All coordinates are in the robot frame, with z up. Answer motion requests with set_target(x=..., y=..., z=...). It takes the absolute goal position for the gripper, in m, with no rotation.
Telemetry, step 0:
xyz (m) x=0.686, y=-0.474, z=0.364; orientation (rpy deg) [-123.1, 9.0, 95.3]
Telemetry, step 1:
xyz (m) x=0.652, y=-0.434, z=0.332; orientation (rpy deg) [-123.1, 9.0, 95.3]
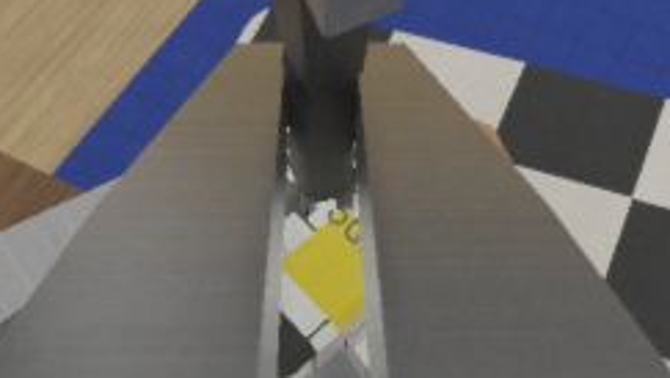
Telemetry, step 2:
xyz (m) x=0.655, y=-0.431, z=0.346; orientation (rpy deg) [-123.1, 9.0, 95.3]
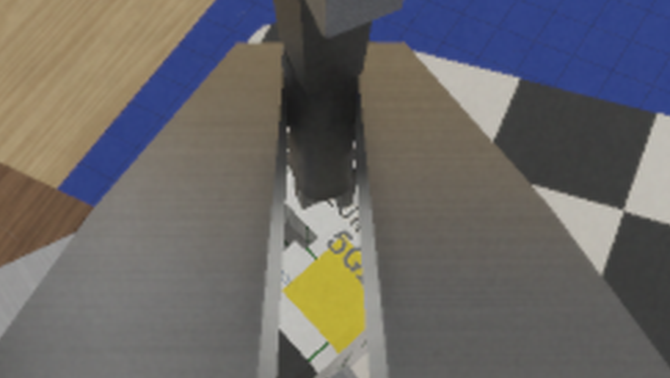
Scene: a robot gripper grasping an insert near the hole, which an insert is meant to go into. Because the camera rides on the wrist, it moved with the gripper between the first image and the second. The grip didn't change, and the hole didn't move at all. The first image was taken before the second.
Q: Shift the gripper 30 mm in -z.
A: set_target(x=0.655, y=-0.431, z=0.316)

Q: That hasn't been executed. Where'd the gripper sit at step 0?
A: x=0.686, y=-0.474, z=0.364
